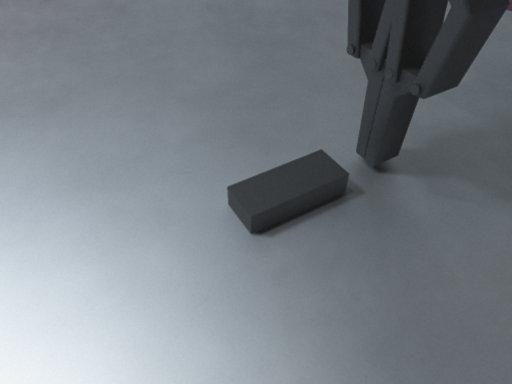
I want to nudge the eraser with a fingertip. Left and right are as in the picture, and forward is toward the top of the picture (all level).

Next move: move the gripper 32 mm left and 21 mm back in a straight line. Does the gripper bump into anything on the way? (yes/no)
yes
